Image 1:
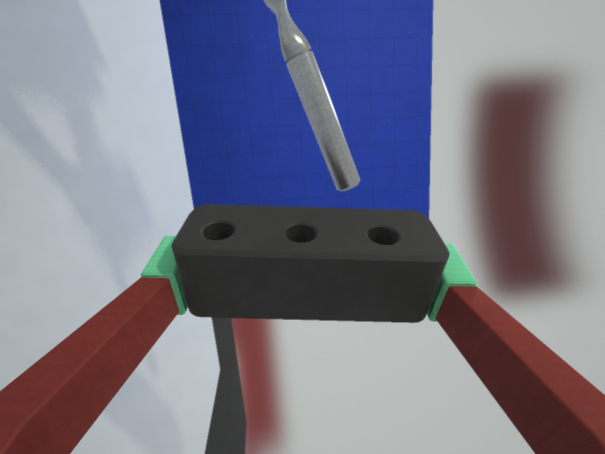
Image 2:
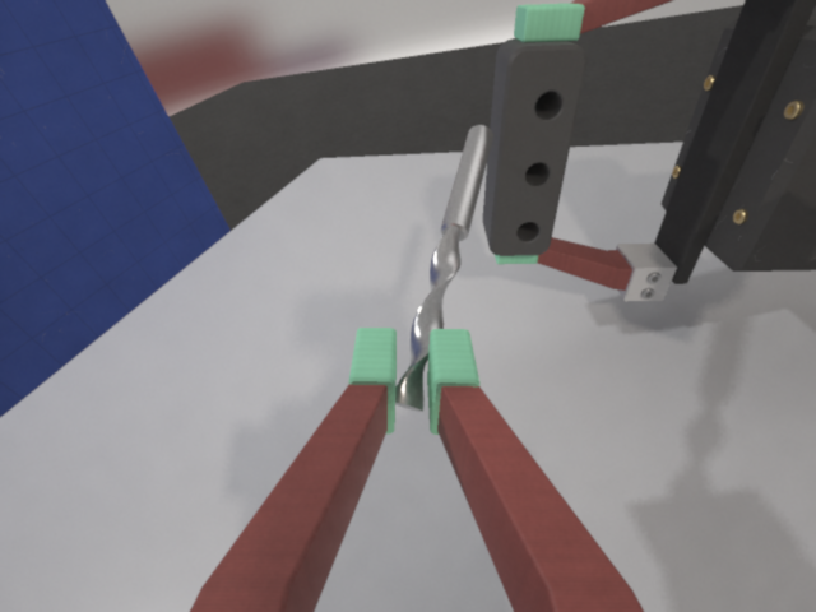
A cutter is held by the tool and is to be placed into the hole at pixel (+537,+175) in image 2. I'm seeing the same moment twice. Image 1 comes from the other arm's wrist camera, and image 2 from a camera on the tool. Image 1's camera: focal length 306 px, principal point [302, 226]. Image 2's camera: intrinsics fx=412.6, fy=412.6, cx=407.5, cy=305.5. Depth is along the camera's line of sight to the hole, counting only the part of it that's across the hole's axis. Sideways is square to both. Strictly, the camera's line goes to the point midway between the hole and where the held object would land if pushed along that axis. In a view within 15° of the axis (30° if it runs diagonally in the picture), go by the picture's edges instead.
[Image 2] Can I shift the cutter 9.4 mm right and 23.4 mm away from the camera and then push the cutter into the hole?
No. Swing the cutter's back end 26° right and 14° towards the camera, pivoting on its leading end. Then make that move, and slide it straight in.
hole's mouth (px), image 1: [300, 232]
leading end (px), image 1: [349, 186]
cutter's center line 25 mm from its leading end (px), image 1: [318, 108]
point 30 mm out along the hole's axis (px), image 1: [304, 113]
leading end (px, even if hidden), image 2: [481, 134]
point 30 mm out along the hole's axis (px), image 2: [561, 213]
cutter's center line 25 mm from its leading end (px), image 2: [464, 194]
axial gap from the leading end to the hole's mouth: 3.1 mm
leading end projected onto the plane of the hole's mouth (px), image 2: [480, 131]
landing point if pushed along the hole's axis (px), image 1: [348, 195]

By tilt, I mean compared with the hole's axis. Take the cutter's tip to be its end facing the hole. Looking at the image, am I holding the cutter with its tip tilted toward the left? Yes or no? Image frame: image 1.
No

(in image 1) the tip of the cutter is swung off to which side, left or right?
right
